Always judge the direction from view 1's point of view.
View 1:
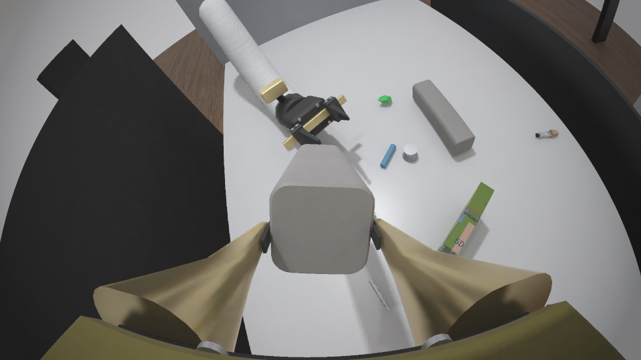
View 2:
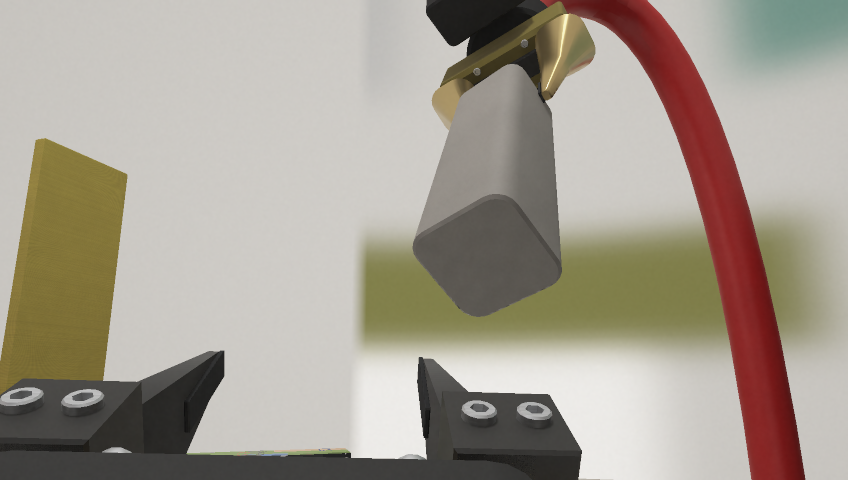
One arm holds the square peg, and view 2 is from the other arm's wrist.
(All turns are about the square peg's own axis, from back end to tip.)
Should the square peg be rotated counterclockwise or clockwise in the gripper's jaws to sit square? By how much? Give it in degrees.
4° counterclockwise

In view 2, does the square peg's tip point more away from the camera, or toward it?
toward

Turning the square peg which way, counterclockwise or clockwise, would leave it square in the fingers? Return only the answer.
counterclockwise
